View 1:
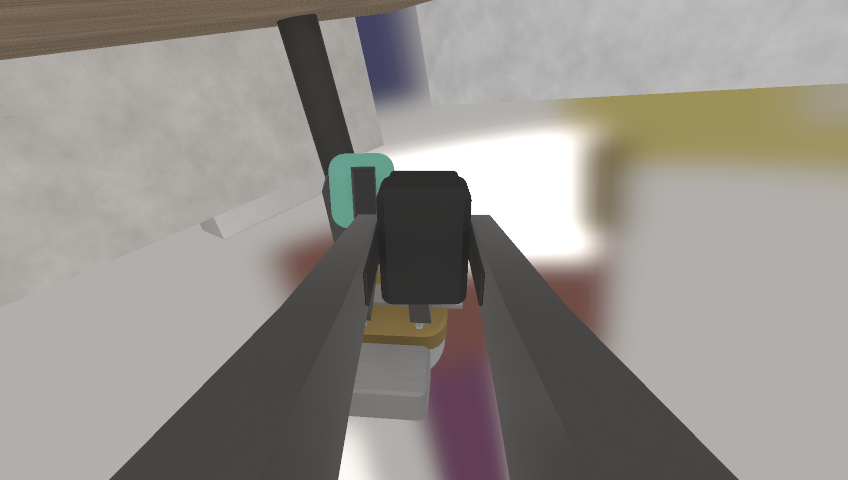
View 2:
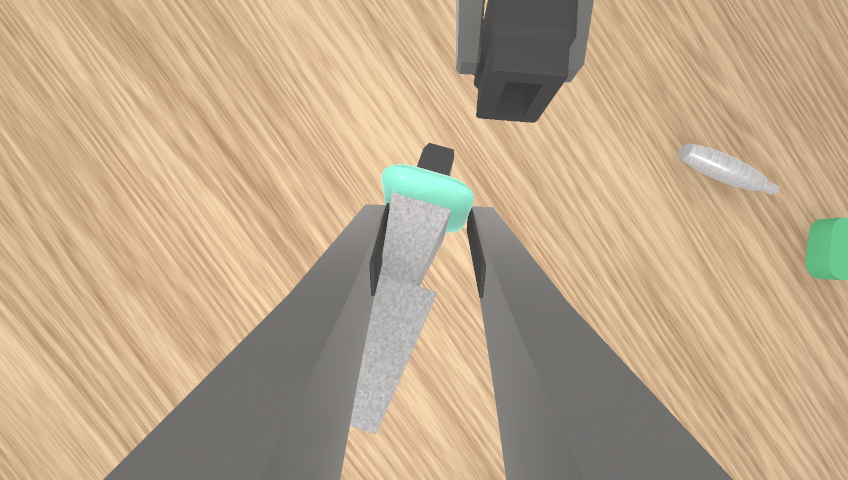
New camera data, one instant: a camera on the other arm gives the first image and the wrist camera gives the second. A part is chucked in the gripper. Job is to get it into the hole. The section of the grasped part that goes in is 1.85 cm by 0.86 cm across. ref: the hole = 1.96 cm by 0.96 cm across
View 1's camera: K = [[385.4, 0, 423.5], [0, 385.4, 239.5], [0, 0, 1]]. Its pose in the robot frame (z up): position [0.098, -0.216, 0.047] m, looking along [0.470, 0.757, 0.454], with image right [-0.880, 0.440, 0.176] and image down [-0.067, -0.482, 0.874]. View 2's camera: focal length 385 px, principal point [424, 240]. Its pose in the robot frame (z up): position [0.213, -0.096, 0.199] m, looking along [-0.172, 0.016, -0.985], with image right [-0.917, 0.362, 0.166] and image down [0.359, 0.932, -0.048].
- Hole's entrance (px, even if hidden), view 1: [424, 218]
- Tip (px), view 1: [365, 193]
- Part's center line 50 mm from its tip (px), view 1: [358, 184]
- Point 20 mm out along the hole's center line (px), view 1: [424, 196]
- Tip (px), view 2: [439, 160]
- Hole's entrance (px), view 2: [516, 100]
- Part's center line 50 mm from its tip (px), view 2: [383, 329]
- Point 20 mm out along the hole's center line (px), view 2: [511, 166]
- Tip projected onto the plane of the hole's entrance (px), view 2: [445, 96]
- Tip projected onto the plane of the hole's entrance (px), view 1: [356, 214]
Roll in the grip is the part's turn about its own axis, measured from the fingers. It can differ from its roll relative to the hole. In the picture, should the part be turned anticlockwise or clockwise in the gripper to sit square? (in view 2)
anticlockwise
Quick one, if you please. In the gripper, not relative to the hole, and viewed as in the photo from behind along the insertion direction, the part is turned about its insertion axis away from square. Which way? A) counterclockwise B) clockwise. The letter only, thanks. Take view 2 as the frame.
B
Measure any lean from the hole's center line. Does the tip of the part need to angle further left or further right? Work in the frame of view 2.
Further left
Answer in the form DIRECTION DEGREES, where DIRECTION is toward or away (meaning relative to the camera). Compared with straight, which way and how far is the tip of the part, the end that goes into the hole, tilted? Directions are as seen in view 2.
away 15
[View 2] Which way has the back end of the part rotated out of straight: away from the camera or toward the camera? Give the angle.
Toward the camera, 15°
